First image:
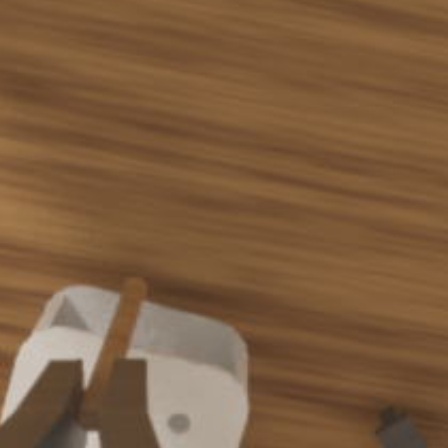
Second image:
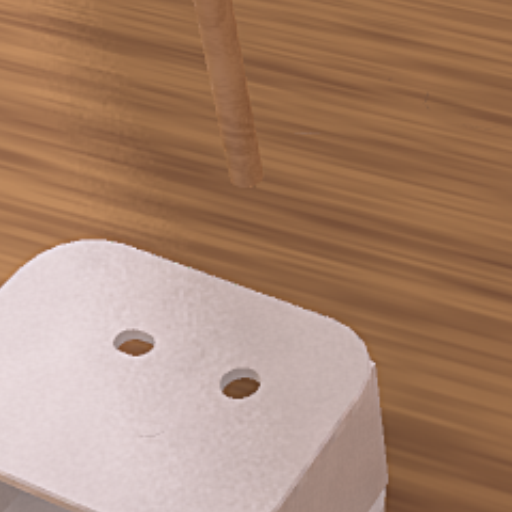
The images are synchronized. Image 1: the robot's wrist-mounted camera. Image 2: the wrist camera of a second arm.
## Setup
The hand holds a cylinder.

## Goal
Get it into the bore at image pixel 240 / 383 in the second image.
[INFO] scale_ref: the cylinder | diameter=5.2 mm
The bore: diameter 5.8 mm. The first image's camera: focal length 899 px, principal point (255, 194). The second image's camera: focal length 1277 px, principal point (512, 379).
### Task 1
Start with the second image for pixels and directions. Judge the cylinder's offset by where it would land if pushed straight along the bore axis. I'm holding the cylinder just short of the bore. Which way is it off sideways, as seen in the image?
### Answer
Right.
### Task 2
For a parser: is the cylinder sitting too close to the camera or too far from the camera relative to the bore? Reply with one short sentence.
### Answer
It is too far from the camera.
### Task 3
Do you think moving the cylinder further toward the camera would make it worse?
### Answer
No
